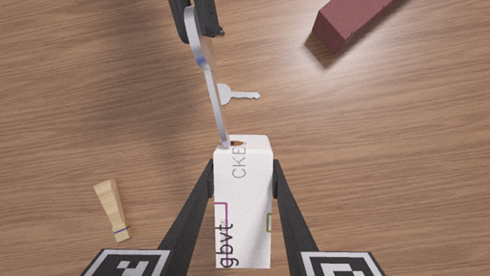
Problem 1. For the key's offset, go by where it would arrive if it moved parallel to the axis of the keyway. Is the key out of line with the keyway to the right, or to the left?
left
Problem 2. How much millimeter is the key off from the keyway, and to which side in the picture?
1.7 mm to the left
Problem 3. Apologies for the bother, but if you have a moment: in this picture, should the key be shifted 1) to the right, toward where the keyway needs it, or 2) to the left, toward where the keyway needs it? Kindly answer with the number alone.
1
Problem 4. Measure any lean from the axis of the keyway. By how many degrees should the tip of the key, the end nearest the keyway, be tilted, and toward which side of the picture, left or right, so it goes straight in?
13° to the left
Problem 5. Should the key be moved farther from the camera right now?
Yes
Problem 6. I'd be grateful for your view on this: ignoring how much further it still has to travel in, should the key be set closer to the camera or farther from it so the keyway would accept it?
farther
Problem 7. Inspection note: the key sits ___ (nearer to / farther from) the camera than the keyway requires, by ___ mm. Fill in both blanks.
Nearer to, 13.2 mm
